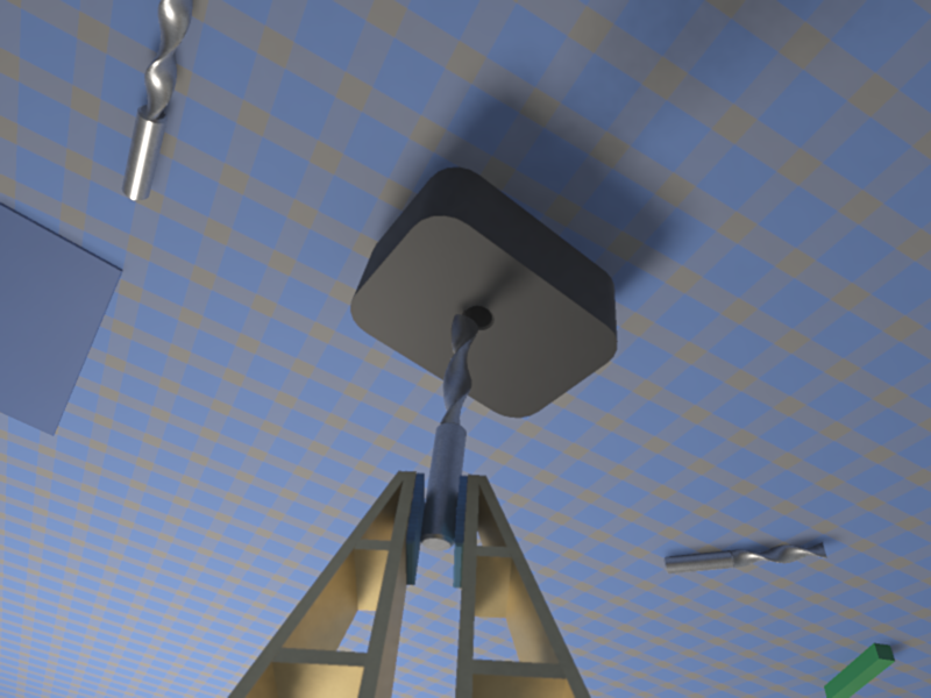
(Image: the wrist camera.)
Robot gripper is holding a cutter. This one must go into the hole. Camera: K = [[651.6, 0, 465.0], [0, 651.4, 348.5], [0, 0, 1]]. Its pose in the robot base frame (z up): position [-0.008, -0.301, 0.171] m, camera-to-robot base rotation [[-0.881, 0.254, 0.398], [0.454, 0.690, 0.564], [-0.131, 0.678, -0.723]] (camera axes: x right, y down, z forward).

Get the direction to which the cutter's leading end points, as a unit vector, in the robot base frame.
[-0.02, -0.11, -0.99]

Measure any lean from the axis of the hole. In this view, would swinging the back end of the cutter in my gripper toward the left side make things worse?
No

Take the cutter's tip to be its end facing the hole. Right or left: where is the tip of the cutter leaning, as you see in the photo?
left

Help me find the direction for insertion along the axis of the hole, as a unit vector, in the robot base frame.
[0.00, 0.00, -1.00]

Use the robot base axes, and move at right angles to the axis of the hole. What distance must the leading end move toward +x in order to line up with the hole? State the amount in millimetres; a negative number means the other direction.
-3.0

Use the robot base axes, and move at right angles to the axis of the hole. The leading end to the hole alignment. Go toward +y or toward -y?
+y

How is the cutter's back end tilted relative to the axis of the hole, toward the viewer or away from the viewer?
Away

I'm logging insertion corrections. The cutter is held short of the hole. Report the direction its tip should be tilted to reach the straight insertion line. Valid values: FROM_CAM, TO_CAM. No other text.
FROM_CAM

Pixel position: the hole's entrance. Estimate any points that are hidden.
(478, 318)

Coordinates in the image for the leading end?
(465, 320)

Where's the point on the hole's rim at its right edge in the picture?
(492, 320)

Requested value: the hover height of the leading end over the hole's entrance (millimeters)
1.7 mm

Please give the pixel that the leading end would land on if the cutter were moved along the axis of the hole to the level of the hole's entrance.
(466, 317)

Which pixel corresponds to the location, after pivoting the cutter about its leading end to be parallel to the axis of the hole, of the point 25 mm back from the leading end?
(453, 382)

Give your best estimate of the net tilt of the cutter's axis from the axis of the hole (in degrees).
7 degrees
